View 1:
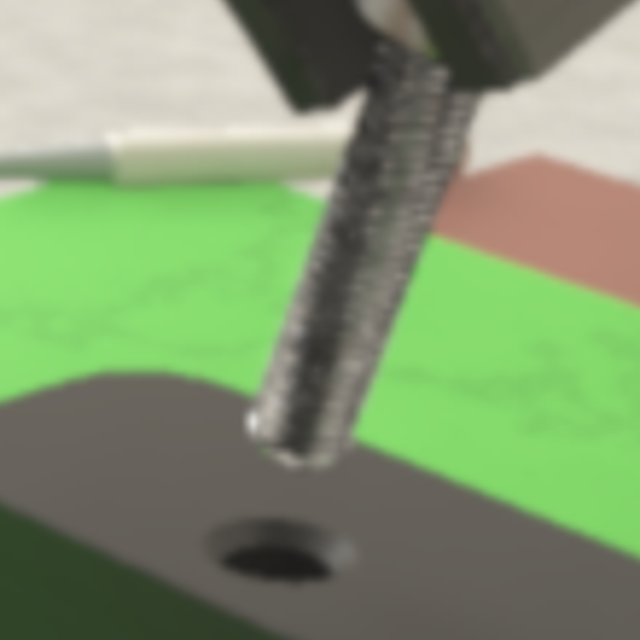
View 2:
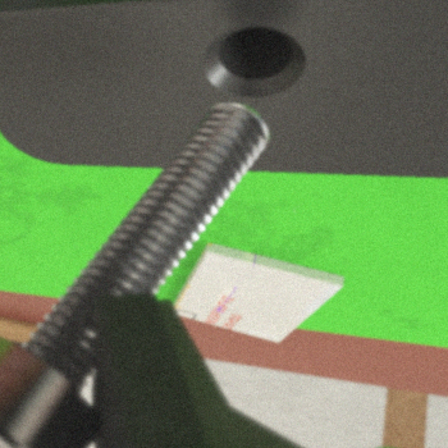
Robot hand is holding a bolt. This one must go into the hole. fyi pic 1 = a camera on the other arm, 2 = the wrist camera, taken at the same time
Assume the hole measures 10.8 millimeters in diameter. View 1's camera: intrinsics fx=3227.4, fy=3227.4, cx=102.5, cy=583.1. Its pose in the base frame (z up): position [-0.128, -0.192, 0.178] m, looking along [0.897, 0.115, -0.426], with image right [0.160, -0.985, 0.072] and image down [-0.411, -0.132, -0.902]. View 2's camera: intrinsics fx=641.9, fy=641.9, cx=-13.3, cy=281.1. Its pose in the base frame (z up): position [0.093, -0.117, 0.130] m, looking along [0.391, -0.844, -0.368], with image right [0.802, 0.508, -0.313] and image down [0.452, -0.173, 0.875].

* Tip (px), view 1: (297, 435)
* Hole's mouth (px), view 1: (279, 549)
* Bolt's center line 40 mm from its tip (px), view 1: (425, 88)
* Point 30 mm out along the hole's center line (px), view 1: (310, 248)
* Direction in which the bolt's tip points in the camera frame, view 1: [-0.23, 0.70, 0.67]
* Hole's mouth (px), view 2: (252, 64)
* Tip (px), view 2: (238, 126)
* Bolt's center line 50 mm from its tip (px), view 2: (35, 389)
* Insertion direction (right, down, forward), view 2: [0.31, -0.88, 0.37]
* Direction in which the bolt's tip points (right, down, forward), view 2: [0.62, -0.73, 0.28]
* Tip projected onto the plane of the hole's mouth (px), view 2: (251, 67)
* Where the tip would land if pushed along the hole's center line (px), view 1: (285, 548)

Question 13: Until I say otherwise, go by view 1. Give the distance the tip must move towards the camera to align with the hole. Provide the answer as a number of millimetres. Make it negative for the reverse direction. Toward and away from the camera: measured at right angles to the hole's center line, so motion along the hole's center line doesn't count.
0.4

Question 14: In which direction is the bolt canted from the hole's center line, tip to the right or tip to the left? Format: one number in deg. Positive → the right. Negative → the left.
-11.0

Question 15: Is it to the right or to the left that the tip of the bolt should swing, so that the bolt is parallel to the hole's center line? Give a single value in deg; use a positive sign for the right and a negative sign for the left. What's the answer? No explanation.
11.0

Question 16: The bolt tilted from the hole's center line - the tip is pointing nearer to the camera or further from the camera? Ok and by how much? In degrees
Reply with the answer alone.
Further, 17.2 degrees

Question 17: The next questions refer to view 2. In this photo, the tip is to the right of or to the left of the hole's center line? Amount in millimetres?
Left, 0.1 mm
